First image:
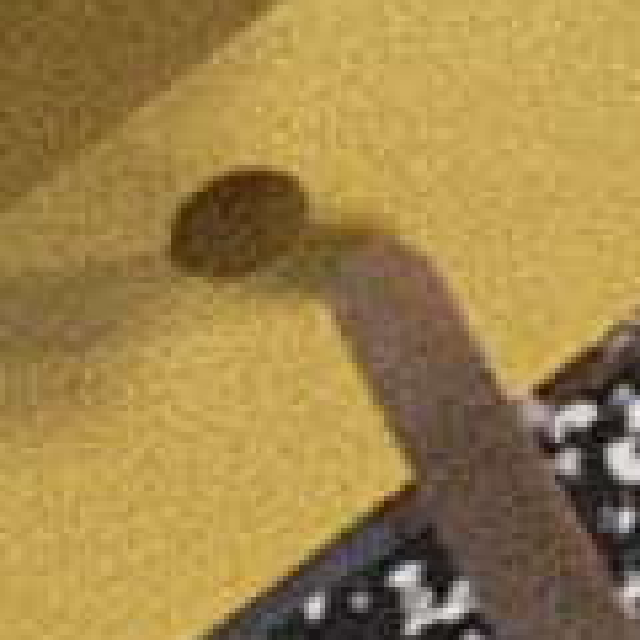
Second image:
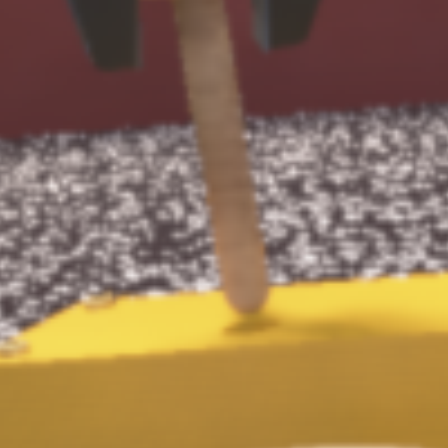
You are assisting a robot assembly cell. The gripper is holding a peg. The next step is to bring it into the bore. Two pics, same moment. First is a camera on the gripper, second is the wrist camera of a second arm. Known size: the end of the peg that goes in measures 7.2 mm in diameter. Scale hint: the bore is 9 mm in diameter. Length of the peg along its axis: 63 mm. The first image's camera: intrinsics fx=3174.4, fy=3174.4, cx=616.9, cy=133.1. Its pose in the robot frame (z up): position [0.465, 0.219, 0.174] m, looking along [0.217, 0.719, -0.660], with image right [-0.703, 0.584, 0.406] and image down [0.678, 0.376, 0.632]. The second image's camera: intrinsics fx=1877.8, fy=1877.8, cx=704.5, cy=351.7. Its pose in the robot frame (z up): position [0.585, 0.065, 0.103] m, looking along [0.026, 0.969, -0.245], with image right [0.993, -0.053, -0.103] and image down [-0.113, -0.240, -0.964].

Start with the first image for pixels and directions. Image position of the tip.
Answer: (367, 262)

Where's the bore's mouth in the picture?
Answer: (239, 224)

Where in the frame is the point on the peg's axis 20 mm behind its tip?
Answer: (490, 492)

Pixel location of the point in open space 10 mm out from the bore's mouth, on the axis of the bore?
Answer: (296, 338)

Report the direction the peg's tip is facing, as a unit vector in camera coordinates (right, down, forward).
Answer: [-0.41, -0.63, 0.66]

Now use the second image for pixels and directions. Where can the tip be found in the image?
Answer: (250, 312)

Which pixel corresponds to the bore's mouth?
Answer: (251, 326)

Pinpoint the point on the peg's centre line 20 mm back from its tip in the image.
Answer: (229, 186)

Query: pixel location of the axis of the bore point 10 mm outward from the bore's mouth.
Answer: (240, 262)

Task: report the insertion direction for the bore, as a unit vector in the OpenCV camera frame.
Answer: [0.10, 0.96, 0.24]

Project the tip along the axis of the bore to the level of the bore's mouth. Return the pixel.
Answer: (250, 313)

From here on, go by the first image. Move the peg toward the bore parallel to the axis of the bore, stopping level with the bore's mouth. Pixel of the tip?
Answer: (366, 260)

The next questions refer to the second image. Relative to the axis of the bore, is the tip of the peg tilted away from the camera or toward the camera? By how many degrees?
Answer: 0 degrees

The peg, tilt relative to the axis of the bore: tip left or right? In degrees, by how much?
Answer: 0 degrees

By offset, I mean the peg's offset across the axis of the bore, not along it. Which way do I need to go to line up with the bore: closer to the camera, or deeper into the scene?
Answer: Closer to the camera.

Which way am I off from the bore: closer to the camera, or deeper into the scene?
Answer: Deeper into the scene.
